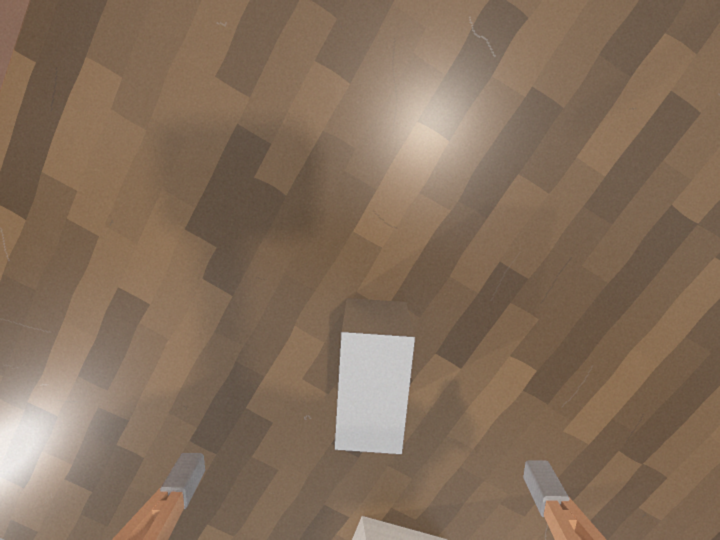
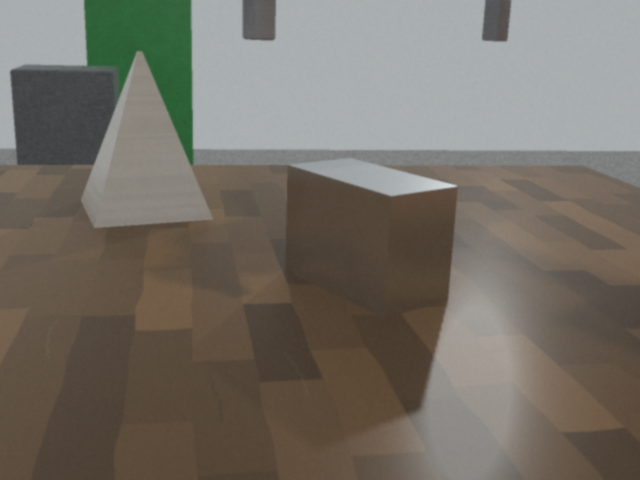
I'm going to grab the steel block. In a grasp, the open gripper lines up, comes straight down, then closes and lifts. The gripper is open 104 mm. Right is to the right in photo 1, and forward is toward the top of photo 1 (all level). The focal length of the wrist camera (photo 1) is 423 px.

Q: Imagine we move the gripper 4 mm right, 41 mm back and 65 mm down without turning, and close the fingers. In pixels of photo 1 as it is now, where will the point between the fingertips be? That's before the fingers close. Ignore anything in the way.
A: (373, 439)

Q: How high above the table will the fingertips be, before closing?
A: 23 mm

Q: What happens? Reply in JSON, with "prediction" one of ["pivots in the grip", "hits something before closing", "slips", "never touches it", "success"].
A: {"prediction": "never touches it"}

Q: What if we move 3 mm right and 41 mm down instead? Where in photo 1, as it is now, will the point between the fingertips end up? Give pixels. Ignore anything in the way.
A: (371, 394)

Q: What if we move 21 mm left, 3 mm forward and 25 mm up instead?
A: (284, 521)

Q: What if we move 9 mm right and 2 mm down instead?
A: (392, 461)

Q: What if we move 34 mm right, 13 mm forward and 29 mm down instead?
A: (454, 384)

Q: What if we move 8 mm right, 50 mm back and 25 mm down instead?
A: (384, 521)

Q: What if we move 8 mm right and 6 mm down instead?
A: (386, 453)

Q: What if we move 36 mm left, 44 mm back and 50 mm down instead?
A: (287, 466)

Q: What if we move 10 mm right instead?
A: (395, 465)
